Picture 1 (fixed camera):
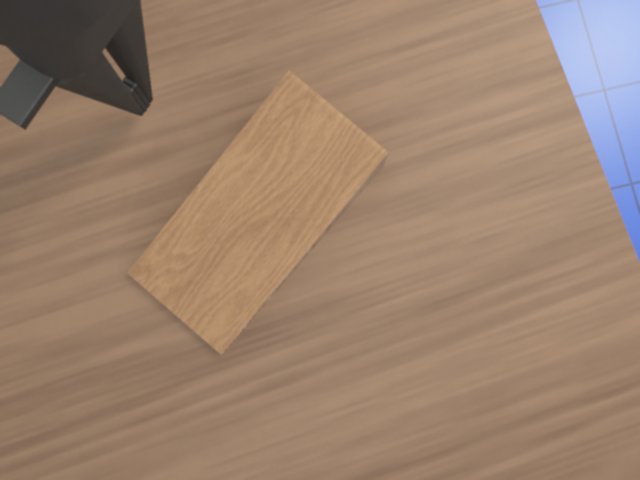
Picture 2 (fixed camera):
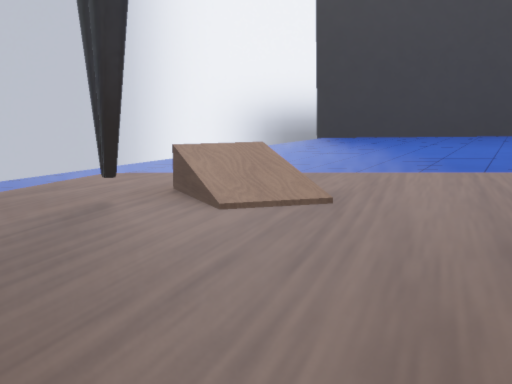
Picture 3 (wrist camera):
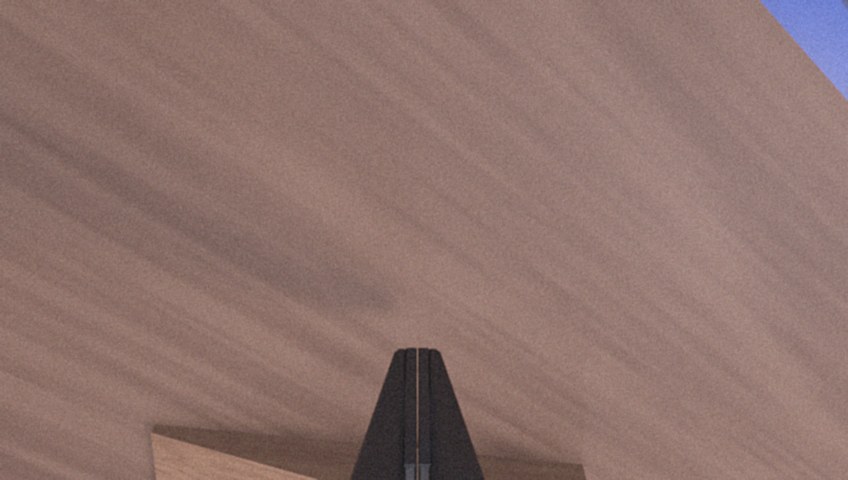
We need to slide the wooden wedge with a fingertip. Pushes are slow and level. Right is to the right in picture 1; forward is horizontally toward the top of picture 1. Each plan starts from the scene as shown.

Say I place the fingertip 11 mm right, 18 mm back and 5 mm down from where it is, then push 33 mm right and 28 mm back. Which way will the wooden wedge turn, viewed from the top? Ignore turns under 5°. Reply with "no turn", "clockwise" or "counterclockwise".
counterclockwise

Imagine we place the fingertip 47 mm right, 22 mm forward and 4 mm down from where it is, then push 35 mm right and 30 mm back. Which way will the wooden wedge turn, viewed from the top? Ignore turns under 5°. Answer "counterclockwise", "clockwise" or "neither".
clockwise

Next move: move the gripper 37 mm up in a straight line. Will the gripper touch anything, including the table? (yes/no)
no

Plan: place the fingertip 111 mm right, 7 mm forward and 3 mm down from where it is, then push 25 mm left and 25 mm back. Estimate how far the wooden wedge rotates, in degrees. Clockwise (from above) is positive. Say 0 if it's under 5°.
0

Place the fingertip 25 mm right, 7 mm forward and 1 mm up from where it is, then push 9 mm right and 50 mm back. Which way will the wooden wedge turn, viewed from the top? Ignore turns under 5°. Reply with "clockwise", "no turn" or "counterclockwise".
counterclockwise

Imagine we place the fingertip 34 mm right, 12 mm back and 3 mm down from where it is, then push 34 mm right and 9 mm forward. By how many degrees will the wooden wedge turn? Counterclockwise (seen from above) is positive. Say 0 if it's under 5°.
-12
